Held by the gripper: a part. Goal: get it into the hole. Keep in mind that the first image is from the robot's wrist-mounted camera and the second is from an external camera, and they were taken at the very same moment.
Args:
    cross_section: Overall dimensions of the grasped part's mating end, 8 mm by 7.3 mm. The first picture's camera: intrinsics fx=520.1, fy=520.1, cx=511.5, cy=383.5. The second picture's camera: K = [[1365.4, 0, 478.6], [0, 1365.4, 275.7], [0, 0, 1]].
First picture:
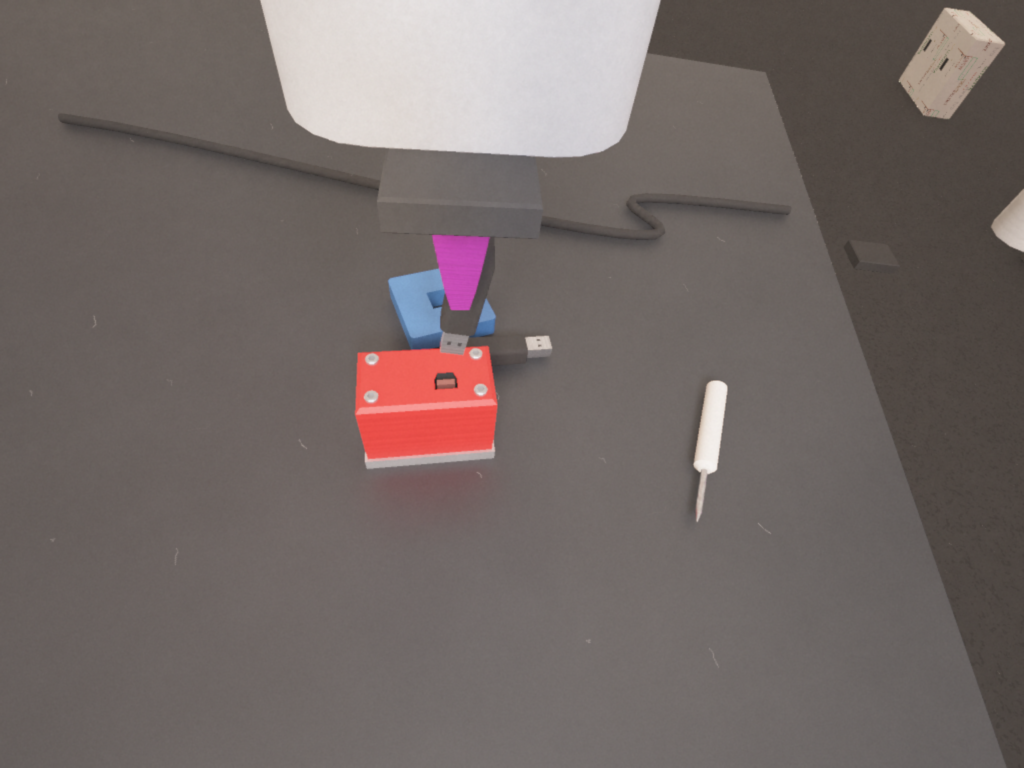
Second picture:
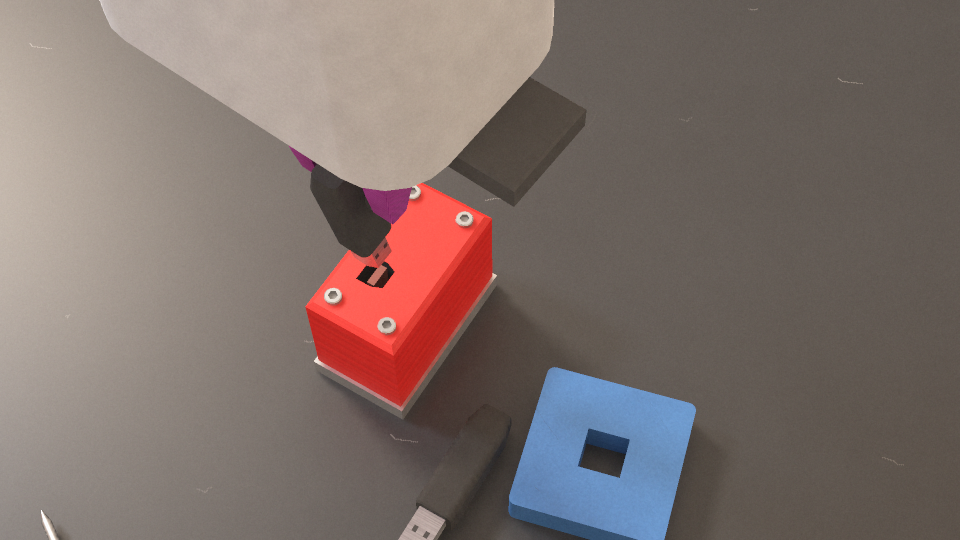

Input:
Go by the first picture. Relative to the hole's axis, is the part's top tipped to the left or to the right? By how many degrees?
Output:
right, 9°

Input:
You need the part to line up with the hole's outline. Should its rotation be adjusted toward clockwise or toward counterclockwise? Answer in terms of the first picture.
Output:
It should be adjusted toward counterclockwise.

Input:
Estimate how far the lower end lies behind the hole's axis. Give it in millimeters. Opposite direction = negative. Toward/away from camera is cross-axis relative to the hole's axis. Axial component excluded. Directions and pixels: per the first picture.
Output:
2.5

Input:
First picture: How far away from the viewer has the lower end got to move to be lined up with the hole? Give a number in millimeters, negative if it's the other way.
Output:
-2.5

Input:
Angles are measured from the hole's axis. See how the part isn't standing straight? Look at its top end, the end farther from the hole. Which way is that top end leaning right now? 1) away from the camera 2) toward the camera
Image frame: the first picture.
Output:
2

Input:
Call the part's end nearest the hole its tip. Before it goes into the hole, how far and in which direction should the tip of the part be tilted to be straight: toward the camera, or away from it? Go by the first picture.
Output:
2° toward the camera

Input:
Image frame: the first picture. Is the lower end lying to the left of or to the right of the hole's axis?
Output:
right

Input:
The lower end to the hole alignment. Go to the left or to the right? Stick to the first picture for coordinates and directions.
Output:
left
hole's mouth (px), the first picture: [445, 380]
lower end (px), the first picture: [451, 346]
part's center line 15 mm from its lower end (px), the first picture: [459, 317]
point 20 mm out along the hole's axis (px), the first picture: [445, 344]
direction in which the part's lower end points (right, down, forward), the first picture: [-0.25, 0.57, 0.78]
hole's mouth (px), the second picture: [376, 273]
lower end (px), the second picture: [374, 252]
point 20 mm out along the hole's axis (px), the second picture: [370, 234]
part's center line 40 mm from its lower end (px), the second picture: [339, 181]
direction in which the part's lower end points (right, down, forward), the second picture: [0.13, 0.39, 0.91]
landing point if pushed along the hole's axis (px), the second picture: [379, 284]
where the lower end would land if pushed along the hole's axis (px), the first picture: [452, 375]
